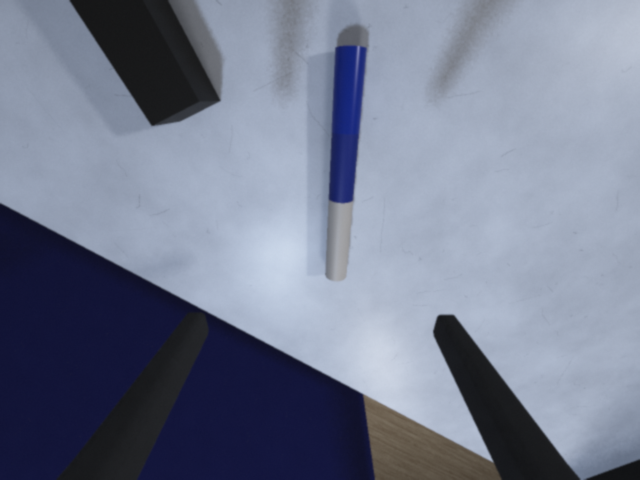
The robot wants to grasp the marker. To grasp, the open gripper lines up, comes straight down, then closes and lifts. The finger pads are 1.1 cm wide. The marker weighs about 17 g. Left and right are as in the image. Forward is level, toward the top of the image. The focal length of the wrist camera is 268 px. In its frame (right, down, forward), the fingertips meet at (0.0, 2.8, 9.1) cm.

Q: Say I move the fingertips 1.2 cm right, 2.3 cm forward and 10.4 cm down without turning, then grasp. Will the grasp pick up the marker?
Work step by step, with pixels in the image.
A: Open fingertips: (280, 176) and (401, 176)
Their height above the table: 0.3 cm
Way in: clear.
The fingers overlap it by 1.3 cm from their tips.
Width at the pads: 1.5 cm
Once gripped, the pads press on it head-on.
Weight: about 17 g
Center of mass: (341, 183), 0.3 cm horizontally from the middle of where it's gripped
The pads can hold that.
Answer: Yes

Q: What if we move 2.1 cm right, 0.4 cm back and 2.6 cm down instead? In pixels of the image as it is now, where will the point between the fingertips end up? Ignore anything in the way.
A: (370, 285)

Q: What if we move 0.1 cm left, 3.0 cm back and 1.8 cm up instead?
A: (318, 429)

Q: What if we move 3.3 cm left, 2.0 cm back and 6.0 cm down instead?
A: (263, 271)

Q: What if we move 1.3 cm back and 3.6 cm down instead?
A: (321, 287)

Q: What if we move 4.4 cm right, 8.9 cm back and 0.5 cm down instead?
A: (406, 445)

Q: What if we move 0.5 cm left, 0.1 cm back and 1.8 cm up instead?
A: (303, 375)

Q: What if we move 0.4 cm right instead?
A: (332, 323)

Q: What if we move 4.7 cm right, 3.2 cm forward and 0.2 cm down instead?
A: (484, 236)
